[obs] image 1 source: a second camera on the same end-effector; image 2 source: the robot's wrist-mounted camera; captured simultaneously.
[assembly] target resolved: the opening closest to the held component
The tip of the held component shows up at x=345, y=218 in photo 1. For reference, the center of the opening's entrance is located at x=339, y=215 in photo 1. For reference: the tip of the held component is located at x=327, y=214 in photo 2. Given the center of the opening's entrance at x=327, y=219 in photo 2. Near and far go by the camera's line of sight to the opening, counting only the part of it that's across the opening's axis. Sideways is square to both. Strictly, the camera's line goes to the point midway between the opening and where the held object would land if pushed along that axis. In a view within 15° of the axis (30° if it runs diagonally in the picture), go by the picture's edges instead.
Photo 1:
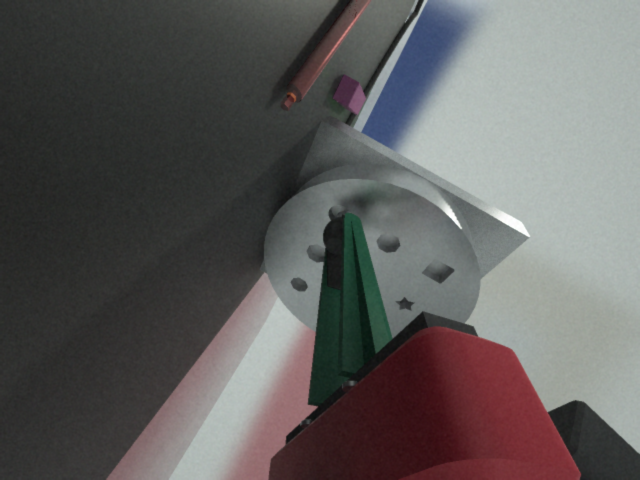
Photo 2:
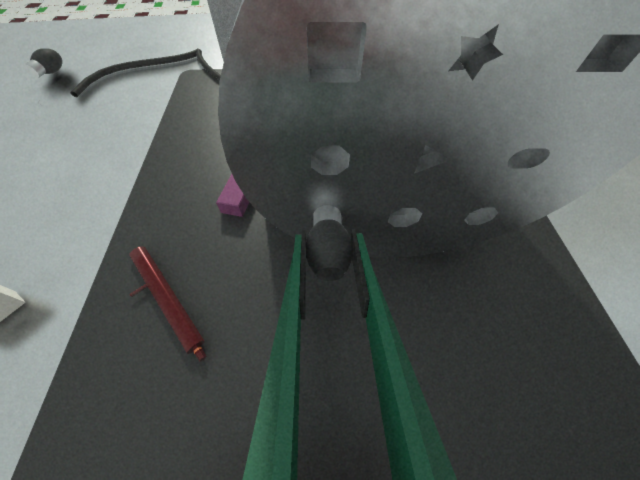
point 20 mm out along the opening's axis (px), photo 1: x=330, y=230
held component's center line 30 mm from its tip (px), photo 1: x=336, y=245
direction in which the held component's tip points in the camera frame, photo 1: [0.24, -0.52, 0.82]
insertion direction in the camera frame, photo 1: [0.31, -0.49, 0.81]
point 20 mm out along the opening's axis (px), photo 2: x=329, y=256
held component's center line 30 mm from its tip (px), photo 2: x=330, y=271
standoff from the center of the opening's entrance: 0.6 mm
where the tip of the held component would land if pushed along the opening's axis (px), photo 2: x=327, y=213
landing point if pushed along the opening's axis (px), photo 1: x=345, y=218

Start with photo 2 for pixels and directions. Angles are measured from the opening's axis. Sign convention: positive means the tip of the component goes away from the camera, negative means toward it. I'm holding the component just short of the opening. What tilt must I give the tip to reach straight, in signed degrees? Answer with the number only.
-4

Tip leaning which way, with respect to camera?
Away from the camera.

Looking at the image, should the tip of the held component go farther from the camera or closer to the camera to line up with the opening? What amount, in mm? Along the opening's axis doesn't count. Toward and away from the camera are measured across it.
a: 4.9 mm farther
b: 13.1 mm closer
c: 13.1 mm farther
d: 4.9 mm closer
a

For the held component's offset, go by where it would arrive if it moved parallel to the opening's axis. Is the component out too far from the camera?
No

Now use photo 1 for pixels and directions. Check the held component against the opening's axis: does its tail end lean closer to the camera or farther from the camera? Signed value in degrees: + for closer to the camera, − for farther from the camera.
0
